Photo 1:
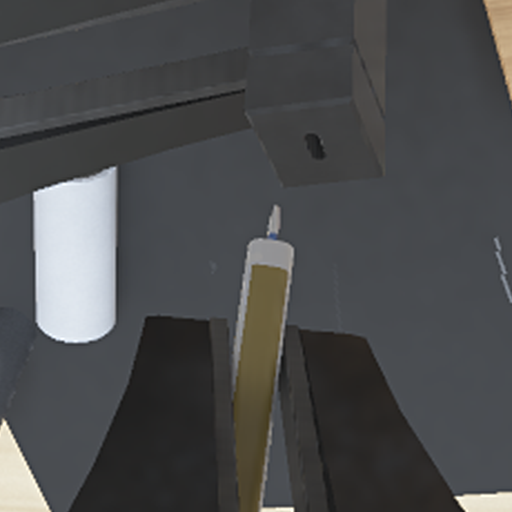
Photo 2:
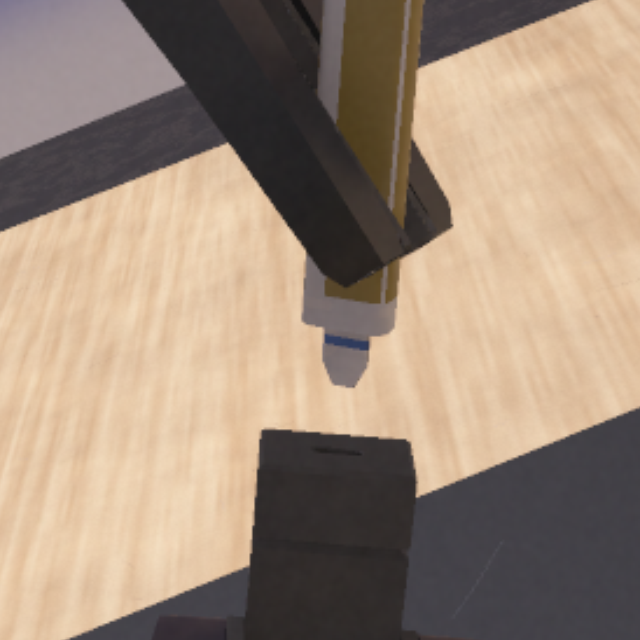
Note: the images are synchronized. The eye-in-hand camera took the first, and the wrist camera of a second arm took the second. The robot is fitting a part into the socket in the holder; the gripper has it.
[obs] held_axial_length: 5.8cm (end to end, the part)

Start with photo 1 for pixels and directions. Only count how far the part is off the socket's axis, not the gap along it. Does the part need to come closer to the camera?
Yes.
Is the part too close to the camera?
No.
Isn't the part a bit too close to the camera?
No
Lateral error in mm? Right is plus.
-3 mm
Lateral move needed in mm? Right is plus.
3 mm
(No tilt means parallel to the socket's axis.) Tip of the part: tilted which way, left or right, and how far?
4° to the right
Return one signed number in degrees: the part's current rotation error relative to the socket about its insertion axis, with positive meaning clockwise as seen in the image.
20
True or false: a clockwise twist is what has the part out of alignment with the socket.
True
